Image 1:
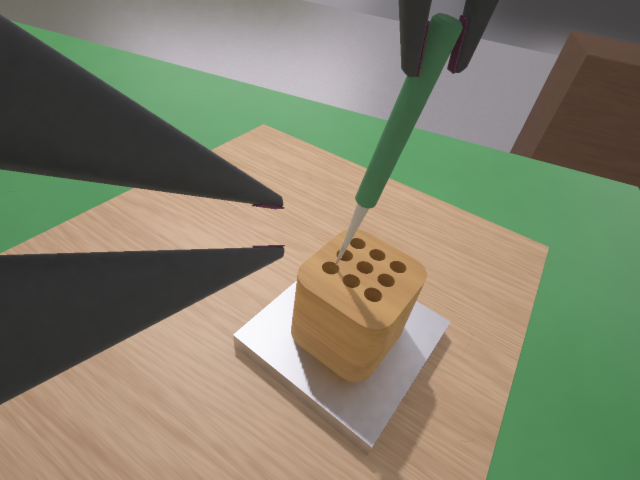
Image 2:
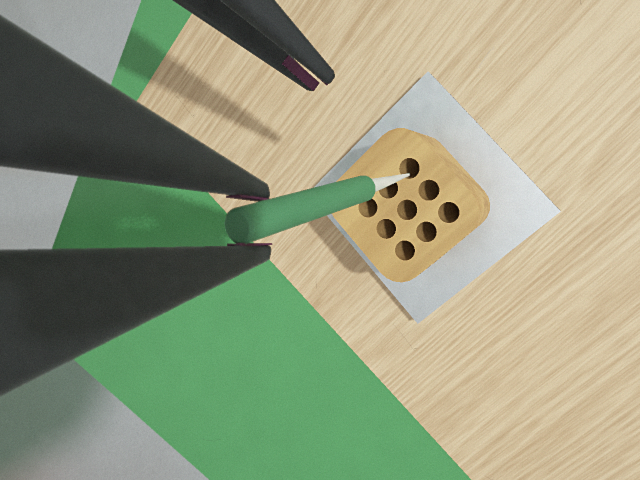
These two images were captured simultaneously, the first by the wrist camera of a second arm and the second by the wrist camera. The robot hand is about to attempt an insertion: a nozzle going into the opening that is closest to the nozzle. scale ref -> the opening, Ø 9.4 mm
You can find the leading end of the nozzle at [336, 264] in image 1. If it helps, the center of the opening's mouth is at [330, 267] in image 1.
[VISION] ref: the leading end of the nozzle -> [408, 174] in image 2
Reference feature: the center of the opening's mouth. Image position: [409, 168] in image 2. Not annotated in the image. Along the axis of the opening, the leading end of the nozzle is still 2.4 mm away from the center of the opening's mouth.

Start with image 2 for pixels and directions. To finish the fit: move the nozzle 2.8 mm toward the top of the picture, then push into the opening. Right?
No. Tilt the nozzle's back end 7° to the right and 6° toward the top of the picture, pivoting on its leading end. Then make that move, and guide it straight in.
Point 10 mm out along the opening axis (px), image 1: [333, 254]
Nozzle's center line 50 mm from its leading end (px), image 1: [368, 194]
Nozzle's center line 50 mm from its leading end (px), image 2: [359, 189]
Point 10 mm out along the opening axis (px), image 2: [403, 168]
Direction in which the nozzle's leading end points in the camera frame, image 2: [0.50, -0.21, 0.84]
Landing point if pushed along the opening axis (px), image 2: [409, 174]
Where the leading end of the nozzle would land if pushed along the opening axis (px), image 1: [335, 267]
